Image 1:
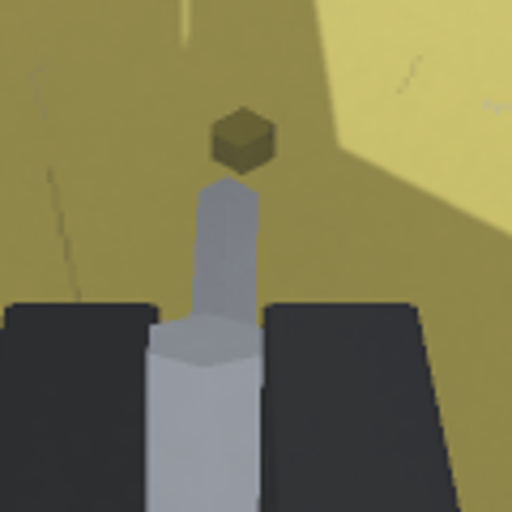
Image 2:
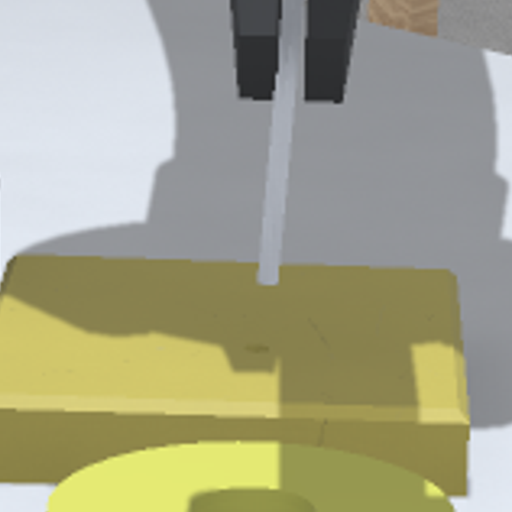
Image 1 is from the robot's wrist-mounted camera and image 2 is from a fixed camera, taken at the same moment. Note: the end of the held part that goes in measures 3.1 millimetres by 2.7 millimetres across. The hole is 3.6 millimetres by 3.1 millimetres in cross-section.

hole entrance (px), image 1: (243, 141)
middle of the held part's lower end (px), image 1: (227, 206)
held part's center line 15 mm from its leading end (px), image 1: (222, 343)
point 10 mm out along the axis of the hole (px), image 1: (252, 219)
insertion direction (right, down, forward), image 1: [0.00, -0.34, 0.94]
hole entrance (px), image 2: (256, 348)
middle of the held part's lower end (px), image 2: (267, 282)
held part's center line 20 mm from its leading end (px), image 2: (280, 137)
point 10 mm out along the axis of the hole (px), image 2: (259, 276)
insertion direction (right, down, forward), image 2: [-0.06, 0.97, 0.24]
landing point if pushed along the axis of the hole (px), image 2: (265, 349)
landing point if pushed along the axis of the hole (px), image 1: (220, 134)
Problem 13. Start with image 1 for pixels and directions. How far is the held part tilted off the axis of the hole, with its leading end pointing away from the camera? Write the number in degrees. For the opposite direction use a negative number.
0
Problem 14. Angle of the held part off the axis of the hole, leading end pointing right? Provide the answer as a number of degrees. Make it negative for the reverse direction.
3
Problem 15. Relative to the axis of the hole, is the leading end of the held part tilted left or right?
right
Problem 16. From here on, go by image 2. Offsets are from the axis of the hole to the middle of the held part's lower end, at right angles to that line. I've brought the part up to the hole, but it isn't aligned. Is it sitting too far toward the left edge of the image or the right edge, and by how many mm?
The right edge, 1.1 mm
